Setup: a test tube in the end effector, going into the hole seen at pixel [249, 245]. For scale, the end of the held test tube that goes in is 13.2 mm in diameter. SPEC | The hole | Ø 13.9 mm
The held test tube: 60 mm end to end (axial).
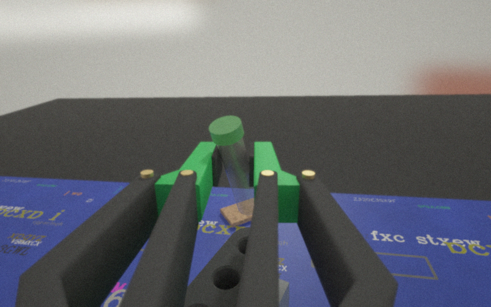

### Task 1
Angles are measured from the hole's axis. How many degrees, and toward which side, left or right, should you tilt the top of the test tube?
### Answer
9.1 degrees, right

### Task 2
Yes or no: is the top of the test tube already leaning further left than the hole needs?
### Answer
yes

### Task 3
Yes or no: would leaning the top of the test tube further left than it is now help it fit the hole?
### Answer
no

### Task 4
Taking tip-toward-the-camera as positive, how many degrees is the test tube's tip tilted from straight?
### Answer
-14.1 degrees

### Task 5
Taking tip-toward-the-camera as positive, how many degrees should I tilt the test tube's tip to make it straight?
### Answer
14.1 degrees

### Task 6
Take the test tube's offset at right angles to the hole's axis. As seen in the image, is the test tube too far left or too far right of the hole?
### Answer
Too far right

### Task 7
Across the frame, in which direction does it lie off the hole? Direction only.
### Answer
right

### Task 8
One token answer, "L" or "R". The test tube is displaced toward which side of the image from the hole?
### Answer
R

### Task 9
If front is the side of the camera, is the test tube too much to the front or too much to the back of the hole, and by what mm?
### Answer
Too much to the back, 15.0 mm.
